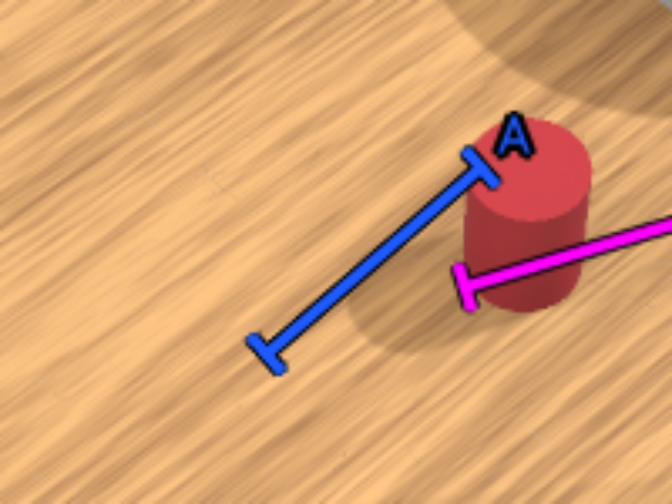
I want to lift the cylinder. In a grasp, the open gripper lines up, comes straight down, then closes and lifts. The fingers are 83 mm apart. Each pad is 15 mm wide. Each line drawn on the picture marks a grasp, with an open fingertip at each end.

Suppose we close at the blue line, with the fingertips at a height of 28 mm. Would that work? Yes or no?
No
